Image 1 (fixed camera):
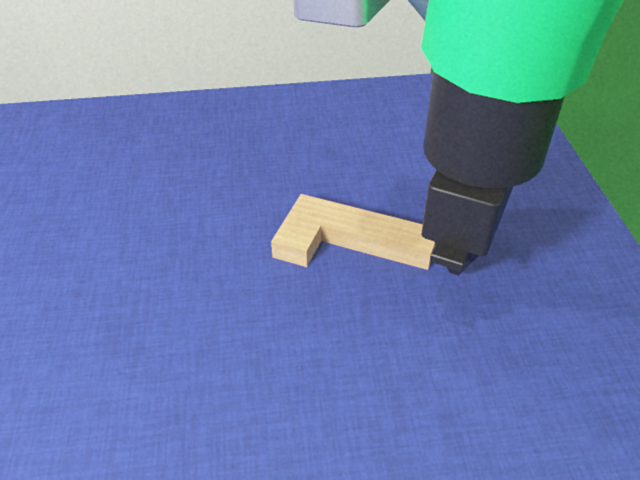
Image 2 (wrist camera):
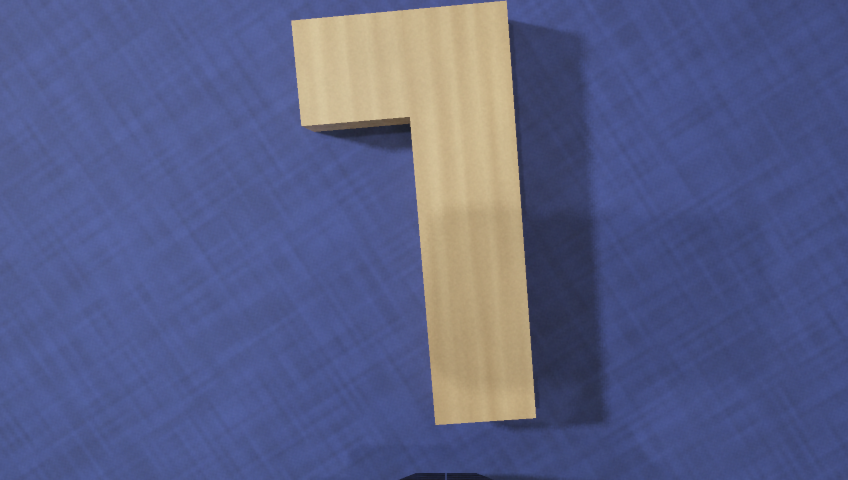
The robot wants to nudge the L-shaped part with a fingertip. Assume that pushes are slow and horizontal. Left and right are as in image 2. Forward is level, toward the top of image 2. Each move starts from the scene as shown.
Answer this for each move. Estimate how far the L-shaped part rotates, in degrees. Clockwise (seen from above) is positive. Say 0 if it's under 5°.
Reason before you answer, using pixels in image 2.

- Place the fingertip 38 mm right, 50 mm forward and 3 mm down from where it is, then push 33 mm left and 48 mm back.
Center of mass: (445, 188)
Path: (600, 284) to (465, 471)
Looking along the push, its line passes 45 mm left of the center of mass.
Pushing on the left turns it clockwise.
Answer: 16

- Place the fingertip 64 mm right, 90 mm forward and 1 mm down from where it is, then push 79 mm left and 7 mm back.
Center of mass: (445, 188)
Path: (712, 121) to (383, 149)
Looking along the push, its line passes 11 mm right of the center of mass.
Pushing on the right turns it counterclockwise.
Answer: -37

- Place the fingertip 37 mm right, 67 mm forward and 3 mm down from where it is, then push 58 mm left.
Center of mass: (445, 188)
Path: (597, 217) to (361, 216)
Looking along the push, its line passes 7 mm left of the center of mass.
Pushing on the left turns it clockwise.
Answer: 34

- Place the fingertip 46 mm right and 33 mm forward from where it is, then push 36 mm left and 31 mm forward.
Center of mass: (445, 188)
Path: (633, 358) to (486, 232)
Looking along the push, its line passes 2 mm left of the center of mass.
The fingertip meets that side 45° from head-on, so it slides along it, and the force ends up left of the center of mass.
That turns it clockwise.
Answer: 13

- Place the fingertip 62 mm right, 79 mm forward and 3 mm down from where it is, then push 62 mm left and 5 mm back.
Center of mass: (445, 188)
Path: (702, 166) to (447, 187)
The line of the push goes through the center of mass.
That leaves almost no lever to turn it.
Answer: 0
